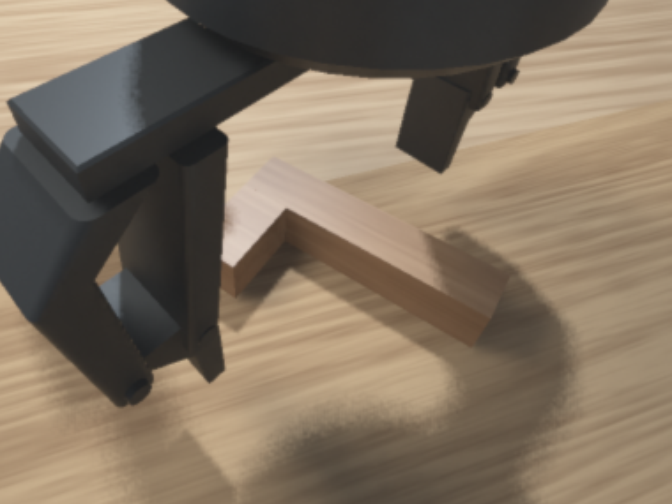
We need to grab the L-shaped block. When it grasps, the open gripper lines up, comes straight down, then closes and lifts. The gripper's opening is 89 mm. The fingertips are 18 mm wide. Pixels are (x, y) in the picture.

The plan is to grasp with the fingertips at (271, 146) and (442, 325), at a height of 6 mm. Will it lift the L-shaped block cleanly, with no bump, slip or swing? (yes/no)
no
